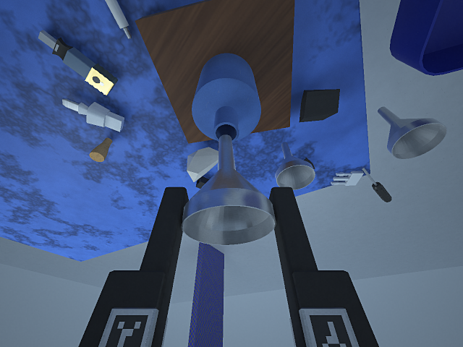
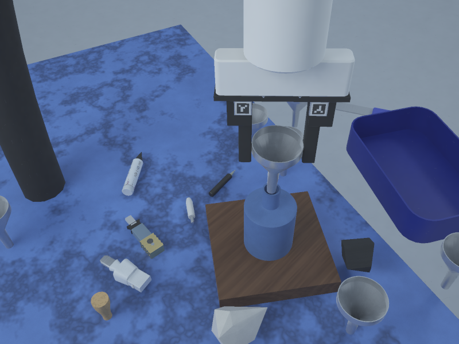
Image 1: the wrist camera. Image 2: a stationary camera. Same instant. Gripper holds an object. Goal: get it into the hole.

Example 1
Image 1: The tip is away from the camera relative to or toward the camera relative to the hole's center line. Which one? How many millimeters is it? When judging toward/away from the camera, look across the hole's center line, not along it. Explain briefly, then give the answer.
Image 1: tip at (225, 139), hole at (226, 133)
Image 2: tip at (271, 190), hole at (271, 188)
Let g be the gap along the axis, d the offset away from image 1's camera, and s the offset to the right in image 1
s ≈ -0.5 mm
In image 1 it looks 5.2 mm out along the axis: 0.57 g + 0.82 d = 5.2
In image 2 it looks -1.5 mm out along the axis: 0.67 g - 0.74 d + 0.04 s = -1.5
Solving: g = 2.7 mm, d = 4.5 mm
So: away, 4.5 mm
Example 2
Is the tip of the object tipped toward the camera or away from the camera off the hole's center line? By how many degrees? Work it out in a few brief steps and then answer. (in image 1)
If it were straight, the object would be seen about 36° from end-on
It's seen about 40° from end-on
Its rear end leans 40 - 36 = 4° away from the camera, so its tip points toward the camera
So: toward, 4°
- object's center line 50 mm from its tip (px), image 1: (227, 187)
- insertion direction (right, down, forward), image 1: [0.00, -0.72, 0.69]
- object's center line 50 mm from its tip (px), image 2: (275, 162)
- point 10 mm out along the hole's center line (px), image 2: (272, 183)
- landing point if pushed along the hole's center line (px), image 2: (271, 191)
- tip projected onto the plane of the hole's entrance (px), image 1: (225, 137)
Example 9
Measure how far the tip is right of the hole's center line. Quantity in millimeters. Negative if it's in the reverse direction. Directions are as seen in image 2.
-0.3
